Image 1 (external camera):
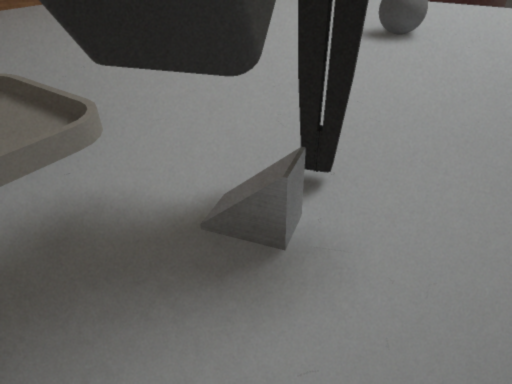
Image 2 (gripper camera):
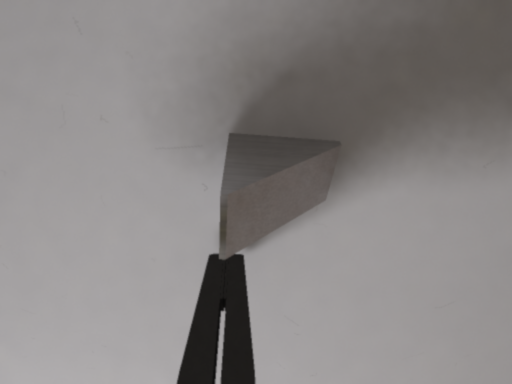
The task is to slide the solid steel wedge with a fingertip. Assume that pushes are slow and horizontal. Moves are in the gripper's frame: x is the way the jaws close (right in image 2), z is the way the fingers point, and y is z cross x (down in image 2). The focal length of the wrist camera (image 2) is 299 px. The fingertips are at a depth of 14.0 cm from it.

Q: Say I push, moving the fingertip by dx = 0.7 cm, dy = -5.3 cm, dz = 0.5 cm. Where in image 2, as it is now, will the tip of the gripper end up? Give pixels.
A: (240, 162)

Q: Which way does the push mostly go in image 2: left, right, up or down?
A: up

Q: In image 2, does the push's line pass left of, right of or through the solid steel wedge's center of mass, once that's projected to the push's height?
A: Left of it

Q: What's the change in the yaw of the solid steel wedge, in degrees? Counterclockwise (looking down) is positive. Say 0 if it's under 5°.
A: -29
